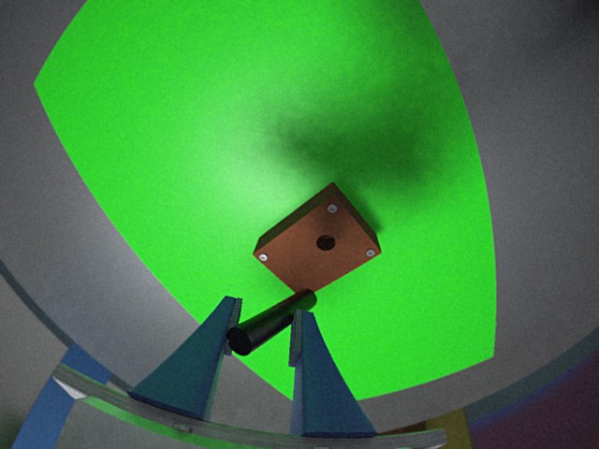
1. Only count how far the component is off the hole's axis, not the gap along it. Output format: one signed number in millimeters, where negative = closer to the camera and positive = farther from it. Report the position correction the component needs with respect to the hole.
-4.5
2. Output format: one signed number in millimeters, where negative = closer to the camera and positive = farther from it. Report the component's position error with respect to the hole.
4.5
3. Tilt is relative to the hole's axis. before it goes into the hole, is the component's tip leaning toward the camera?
no
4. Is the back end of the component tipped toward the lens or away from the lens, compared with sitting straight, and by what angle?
Toward the lens, 26°
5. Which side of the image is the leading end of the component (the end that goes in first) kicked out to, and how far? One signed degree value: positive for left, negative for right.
-22°
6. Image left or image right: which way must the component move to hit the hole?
Image right
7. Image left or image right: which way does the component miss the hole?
Image left
